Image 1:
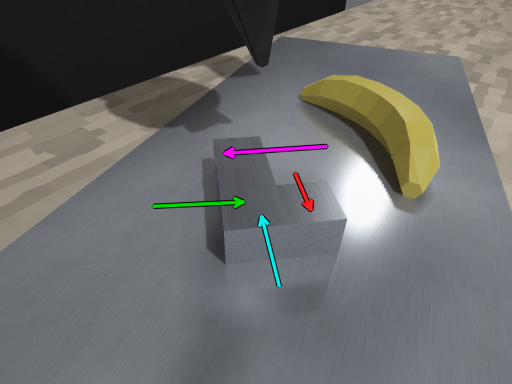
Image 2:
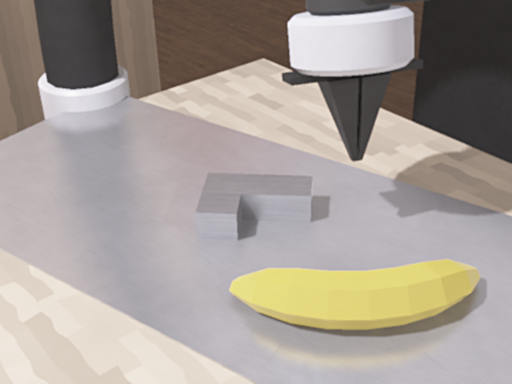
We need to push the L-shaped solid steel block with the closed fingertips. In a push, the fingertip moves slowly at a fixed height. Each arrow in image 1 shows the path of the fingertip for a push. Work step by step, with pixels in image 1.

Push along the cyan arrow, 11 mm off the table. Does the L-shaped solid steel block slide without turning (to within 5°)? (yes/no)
Center of mass: (259, 197)
Path: (279, 285) to (261, 216)
Looking along the push, its line passes 1 mm left of the center of mass.
That leaves almost no lever to turn it.
Answer: yes
